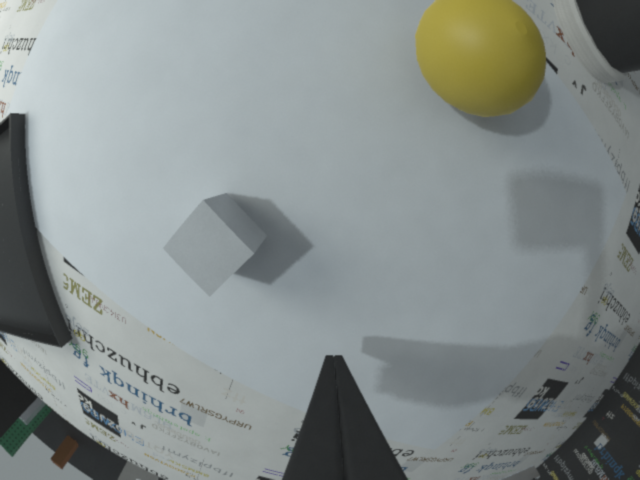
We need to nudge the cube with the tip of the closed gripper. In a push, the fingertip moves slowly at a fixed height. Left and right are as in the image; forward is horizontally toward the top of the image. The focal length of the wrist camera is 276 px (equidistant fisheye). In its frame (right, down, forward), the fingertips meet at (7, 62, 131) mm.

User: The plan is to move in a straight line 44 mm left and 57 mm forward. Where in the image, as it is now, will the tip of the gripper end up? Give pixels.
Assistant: (235, 256)

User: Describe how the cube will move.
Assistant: It slides, and turns counterclockwise by about 20° (seen from above).

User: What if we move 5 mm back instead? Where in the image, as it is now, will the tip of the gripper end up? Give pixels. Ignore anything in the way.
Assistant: (333, 369)

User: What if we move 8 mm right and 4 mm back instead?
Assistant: (349, 368)

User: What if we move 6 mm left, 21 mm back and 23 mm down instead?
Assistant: (321, 365)

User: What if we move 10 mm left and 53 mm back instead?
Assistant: (315, 424)
